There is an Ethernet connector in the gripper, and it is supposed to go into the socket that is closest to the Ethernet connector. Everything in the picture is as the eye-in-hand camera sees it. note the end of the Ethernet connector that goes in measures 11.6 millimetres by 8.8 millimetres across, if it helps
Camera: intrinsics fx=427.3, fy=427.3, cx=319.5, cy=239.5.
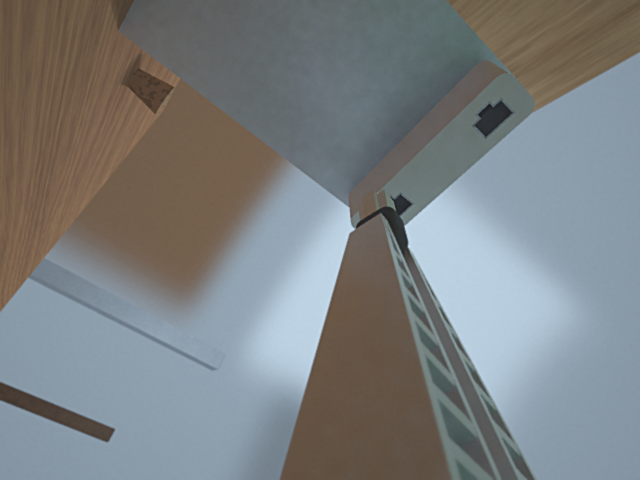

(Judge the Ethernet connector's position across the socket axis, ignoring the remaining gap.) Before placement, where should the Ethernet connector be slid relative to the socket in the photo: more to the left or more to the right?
It should be slid more to the right.
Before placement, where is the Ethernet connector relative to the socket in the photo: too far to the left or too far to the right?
It's too far to the left.
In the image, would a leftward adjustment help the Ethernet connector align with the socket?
No
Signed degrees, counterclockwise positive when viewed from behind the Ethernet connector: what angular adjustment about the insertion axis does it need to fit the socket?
+12
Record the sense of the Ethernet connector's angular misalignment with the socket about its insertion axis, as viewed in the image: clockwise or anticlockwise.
clockwise
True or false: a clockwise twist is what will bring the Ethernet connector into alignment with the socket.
False
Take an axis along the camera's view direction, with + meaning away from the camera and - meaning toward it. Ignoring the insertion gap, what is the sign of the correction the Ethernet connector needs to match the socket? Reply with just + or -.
+
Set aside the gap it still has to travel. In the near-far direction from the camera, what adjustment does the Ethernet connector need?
Move it farther from the camera.
